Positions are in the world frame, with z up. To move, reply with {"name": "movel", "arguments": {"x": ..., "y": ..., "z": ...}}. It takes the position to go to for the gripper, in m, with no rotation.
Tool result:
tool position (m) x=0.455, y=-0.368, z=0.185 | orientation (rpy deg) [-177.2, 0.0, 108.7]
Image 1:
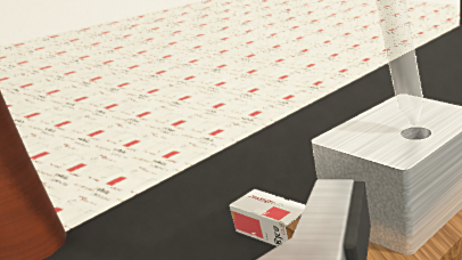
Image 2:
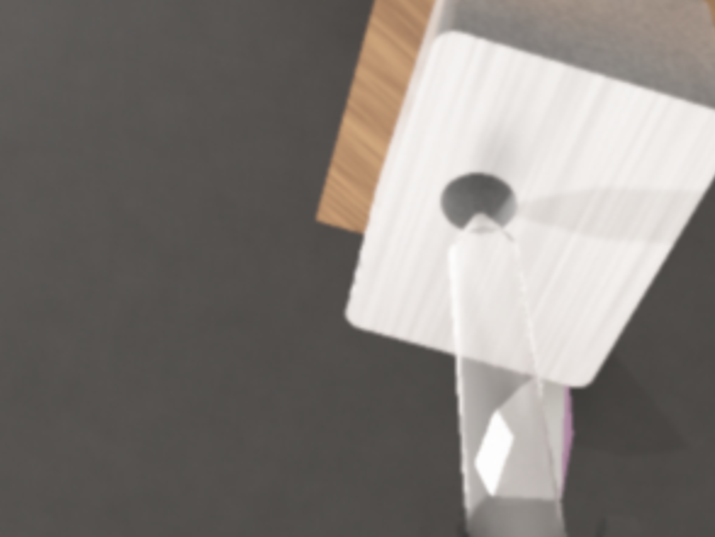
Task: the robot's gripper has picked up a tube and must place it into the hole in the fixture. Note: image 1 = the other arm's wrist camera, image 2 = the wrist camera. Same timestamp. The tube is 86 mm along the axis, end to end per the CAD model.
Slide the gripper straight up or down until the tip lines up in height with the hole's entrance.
{"name": "movel", "arguments": {"x": 0.455, "y": -0.368, "z": 0.181}}
